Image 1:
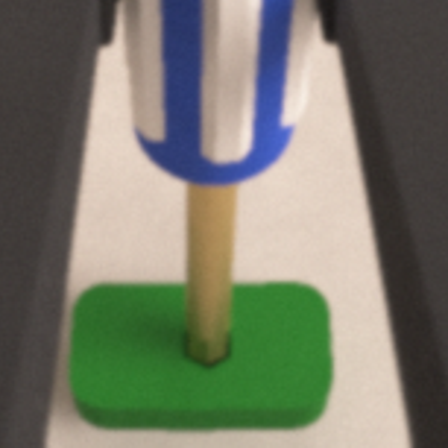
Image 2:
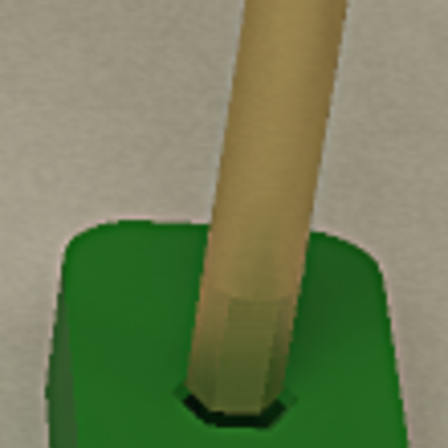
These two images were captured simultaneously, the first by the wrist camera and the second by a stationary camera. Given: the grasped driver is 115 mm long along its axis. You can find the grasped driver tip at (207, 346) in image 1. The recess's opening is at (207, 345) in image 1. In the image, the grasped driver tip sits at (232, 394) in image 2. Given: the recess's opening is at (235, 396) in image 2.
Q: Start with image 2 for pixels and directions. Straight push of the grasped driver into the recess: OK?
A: Yes. It's lined up and straight, so slide it straight in.
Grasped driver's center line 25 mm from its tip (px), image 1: (209, 281)
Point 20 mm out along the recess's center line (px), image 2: (274, 151)
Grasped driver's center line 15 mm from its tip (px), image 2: (262, 212)
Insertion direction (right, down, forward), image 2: [-0.04, 0.73, 0.68]
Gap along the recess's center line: 0.2 mm
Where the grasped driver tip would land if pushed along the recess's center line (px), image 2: (232, 396)
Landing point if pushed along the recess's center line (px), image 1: (207, 346)
